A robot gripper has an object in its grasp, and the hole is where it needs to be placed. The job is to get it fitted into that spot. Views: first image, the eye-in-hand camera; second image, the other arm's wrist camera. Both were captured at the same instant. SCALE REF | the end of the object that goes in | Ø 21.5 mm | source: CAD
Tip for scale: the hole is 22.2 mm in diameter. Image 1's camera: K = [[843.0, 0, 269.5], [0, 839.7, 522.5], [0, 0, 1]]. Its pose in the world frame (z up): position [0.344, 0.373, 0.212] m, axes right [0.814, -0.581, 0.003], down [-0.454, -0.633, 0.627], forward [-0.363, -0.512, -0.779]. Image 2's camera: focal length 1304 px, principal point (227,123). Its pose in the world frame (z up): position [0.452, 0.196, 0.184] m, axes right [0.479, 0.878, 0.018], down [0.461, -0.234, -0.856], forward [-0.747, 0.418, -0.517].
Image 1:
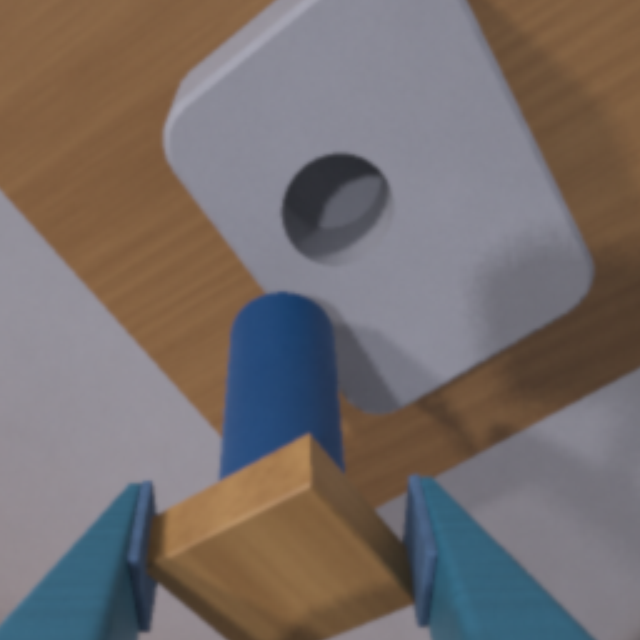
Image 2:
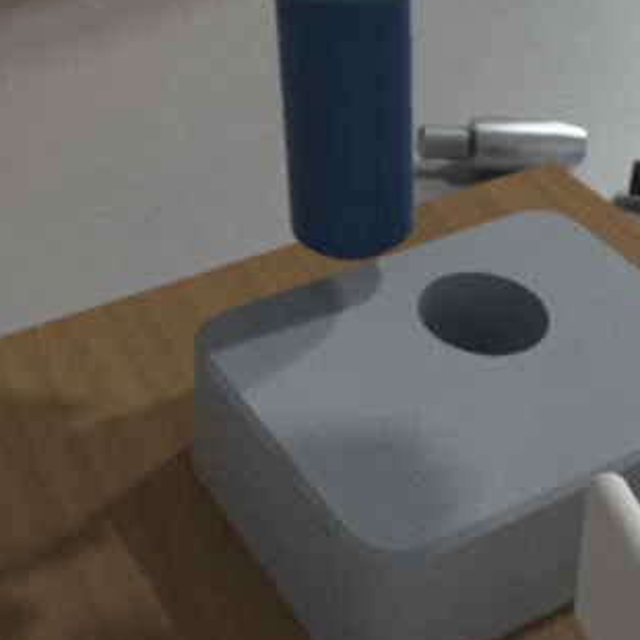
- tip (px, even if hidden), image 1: (282,333)
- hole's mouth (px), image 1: (337,211)
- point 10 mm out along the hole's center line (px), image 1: (341,229)
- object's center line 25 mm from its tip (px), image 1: (282,405)
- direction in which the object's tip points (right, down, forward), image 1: [0.01, -0.70, 0.71]
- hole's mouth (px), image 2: (482,312)
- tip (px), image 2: (352,231)
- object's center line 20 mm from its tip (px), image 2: (348,133)
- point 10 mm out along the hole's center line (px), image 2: (490,265)
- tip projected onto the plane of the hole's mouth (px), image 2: (350,261)
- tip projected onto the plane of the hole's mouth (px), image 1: (281,319)

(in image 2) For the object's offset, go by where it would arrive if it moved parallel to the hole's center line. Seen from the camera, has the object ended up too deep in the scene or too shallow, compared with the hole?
Too deep

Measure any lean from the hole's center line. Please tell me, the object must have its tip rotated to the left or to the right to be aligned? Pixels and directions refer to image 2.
To the left.

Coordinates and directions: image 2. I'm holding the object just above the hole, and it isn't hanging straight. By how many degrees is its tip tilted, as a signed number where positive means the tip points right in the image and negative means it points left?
6.0°
